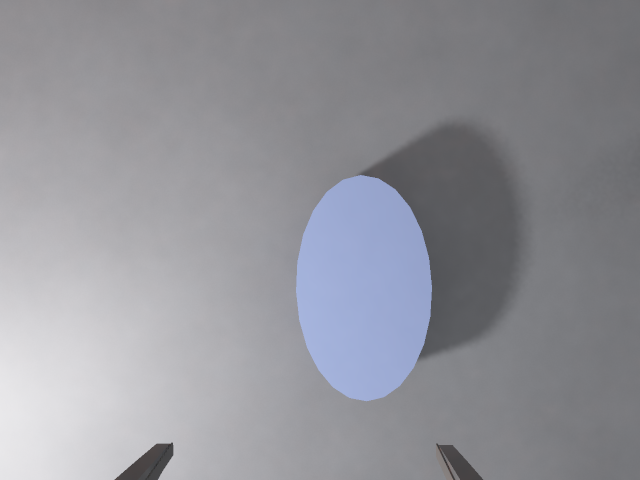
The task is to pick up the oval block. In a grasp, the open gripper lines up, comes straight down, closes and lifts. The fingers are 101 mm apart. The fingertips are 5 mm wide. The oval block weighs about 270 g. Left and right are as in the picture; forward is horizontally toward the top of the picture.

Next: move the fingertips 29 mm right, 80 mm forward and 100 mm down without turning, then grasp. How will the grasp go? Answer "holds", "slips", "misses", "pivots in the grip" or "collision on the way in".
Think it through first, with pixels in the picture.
Open fingertips: [277, 233] and [446, 233]
Their height above the table: 24 mm
Way in: clear.
The fingers overlap it by 15 mm from their tips.
Width at the pads: 68 mm
Once gripped, the pads press on it about 15° from head-on.
Weight: about 270 g
Center of mass: [361, 284], 31 mm horizontally from the middle of where it's gripped
The pads can hold that.
Answer: holds
